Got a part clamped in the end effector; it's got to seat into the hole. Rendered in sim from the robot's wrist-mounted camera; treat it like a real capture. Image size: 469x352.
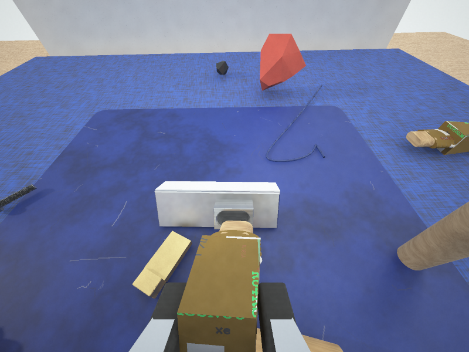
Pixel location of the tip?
(236, 227)
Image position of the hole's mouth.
(233, 219)
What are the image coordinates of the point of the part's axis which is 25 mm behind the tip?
(233, 248)
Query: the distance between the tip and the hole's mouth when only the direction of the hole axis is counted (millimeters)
8.1 mm
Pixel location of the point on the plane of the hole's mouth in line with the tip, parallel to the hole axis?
(237, 221)
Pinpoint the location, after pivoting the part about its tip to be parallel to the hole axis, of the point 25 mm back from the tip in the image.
(236, 252)
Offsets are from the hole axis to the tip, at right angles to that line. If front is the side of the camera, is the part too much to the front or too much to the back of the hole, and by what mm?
Too much to the back, 1.3 mm.
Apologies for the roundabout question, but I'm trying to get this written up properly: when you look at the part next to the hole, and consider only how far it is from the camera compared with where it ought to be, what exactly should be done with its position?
Move it closer to the camera
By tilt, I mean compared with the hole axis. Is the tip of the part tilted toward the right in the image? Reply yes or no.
yes
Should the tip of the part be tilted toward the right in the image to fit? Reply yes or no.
no
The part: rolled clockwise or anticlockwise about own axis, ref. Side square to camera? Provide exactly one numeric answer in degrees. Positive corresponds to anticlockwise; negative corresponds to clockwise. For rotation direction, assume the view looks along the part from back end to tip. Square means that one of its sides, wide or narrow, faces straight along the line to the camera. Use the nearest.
9
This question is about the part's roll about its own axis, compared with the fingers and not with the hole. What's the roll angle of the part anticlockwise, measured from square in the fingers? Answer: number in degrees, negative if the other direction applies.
0
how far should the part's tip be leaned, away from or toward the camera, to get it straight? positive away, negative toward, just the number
-6°
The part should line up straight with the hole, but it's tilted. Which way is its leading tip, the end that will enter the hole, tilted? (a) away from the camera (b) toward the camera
a
